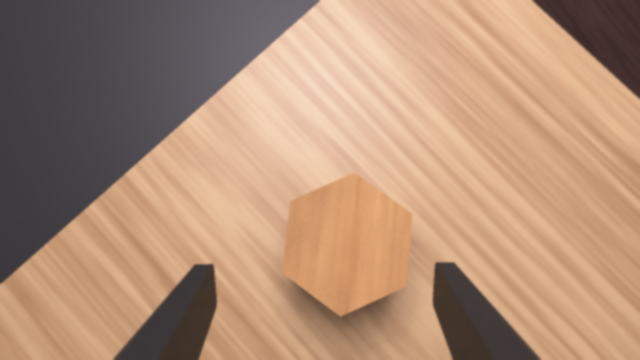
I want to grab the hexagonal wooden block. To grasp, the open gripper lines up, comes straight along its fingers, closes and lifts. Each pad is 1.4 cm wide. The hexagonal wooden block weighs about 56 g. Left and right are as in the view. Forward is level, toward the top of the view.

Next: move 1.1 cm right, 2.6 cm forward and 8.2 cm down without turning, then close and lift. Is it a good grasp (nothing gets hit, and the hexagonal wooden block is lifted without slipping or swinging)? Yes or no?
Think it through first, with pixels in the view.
Open fingertips: [282, 213] and [415, 212]
Their height above the table: 2.3 cm
Way in: clear.
The fingers overlap it by 1.9 cm from their tips.
Width at the pads: 5.5 cm
Once gripped, the pads press on it head-on.
Weight: about 56 g
Center of mass: [345, 243]
The pads can hold that.
Answer: Yes
